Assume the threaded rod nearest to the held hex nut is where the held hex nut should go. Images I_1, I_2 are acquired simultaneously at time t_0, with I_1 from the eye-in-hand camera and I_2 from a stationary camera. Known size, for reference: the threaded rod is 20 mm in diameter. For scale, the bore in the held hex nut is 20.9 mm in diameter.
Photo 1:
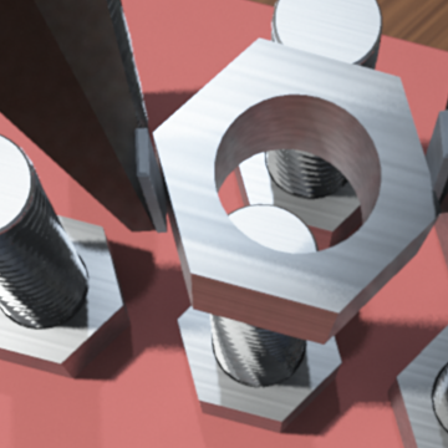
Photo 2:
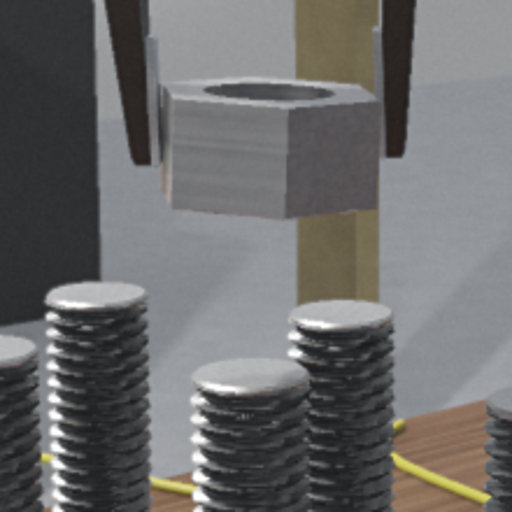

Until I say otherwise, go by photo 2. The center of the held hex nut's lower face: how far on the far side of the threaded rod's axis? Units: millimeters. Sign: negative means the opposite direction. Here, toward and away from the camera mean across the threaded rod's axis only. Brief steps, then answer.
Photo 2: leading end at (266, 198), threaded rod at (250, 372)
Photo 1: leading end at (288, 219), threaded rod at (262, 257)
Let g be the gap along the axis, d the offset away from photo 2's camera, and s the offset to the right in photo 2
s ≈ 2.8 mm
In photo 2 it looks 27.4 mm out along the axis: 0.97 g + 0.26 d = 27.4
In photo 1 it looks 5.3 mm out along the axis: 0.31 g + 0.94 d + 0.14 s = 5.3
Solving: g = 29.5 mm, d = -4.5 mm
Answer: -4.5

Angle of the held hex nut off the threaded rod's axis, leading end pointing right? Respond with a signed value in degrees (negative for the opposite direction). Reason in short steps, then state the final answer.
Leading end at (266, 198)
10 mm back along its center line: (268, 135)
If it were straight, that would be at (265, 135)
The difference has a component of 2.5 px right
At about 6.37 px/mm, that's 2.5 / 6.37 = 0.4 mm
Its upper end leans asin(0.4 / 10) = 2° that way, so its leading end points left
Answer: -2

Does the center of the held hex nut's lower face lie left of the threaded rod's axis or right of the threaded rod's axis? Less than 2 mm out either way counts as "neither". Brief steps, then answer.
Leading end at (266, 198), threaded rod at (250, 372)
Gap along the axis ≈ 29.6 mm
Pushed straight on, it lands at (268, 379)
Its miss has a component of 17.4 px right
Scale that way ≈ 6.2 px/mm
Offset = 17.4 / 6.2 = 2.8 mm
Answer: right
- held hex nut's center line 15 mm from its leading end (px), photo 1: (296, 178)
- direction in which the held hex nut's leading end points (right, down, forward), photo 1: [-0.07, 0.18, 0.98]
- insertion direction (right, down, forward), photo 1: [-0.03, 0.18, 0.98]
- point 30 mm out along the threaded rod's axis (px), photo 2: (248, 191)
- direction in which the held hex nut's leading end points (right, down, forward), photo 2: [-0.04, 0.98, 0.17]
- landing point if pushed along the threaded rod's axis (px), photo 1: (282, 281)
